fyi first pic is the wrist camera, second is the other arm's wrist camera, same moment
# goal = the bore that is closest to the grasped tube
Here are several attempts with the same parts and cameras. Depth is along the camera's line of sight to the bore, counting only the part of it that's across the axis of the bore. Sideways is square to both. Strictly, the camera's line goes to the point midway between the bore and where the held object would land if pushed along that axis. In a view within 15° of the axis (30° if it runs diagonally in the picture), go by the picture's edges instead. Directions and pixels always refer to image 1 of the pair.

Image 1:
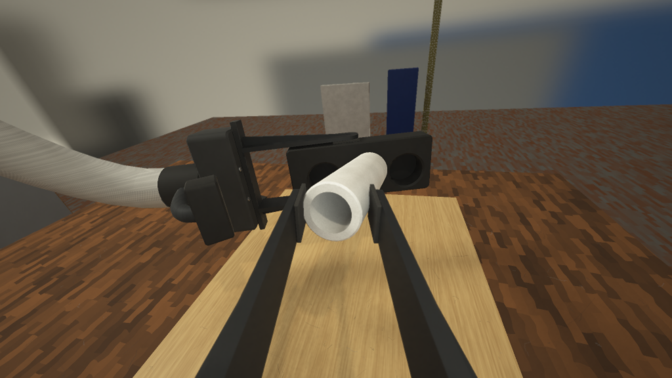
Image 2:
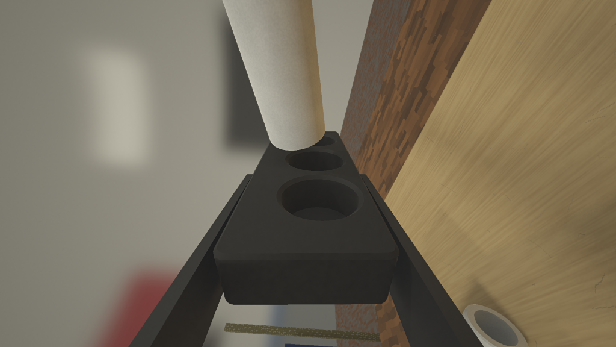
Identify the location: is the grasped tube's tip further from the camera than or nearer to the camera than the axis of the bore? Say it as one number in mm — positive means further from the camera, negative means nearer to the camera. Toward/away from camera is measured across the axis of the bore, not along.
-10.3
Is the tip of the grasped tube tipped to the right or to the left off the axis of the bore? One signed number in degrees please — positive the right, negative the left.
+15
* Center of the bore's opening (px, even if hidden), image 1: (365, 175)
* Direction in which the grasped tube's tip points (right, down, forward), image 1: [0.32, -0.28, 0.91]

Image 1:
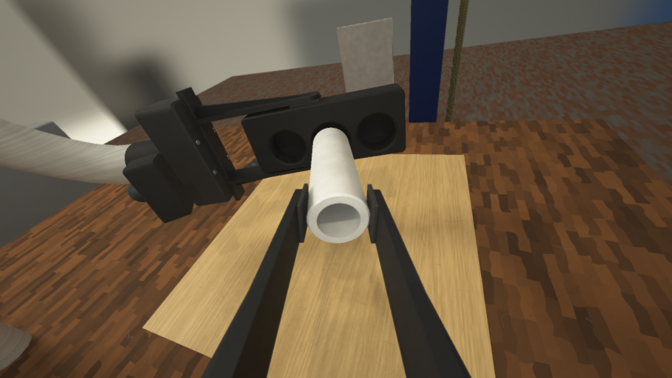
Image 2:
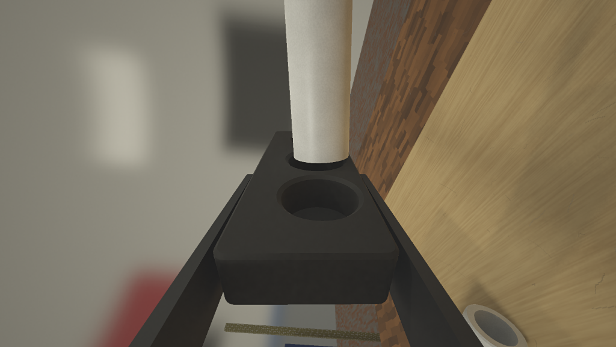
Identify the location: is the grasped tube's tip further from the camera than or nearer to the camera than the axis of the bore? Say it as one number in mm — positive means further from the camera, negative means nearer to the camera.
+3.3
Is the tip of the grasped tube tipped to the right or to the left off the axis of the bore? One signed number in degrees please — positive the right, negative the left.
-5
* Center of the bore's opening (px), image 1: (331, 141)
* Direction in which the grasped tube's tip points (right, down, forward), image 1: [-0.06, -0.52, 0.85]

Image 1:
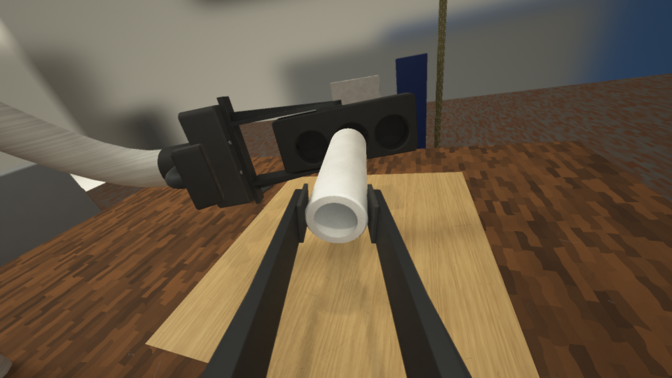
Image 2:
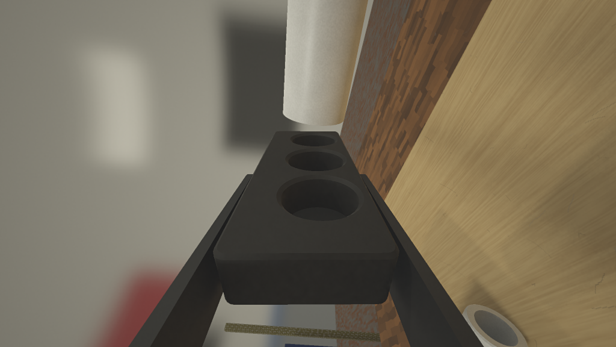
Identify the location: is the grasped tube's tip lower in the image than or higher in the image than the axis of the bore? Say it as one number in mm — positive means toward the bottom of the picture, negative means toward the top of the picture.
-1.1
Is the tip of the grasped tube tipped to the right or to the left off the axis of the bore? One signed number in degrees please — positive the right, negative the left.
+5
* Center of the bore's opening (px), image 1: (351, 141)
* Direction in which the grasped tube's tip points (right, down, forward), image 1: [0.10, -0.51, 0.85]

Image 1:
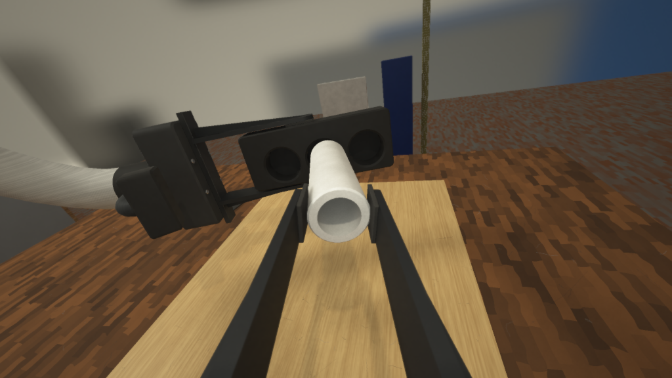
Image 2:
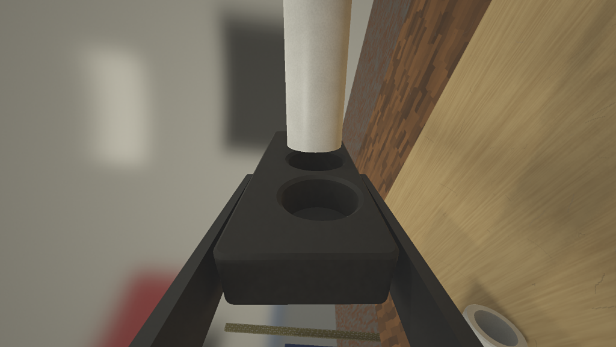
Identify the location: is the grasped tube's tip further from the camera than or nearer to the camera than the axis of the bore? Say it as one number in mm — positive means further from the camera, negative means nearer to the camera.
-2.0
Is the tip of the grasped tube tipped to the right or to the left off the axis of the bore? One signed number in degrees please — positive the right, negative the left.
-3
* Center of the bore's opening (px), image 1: (324, 157)
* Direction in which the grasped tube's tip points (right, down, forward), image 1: [-0.08, -0.41, 0.91]
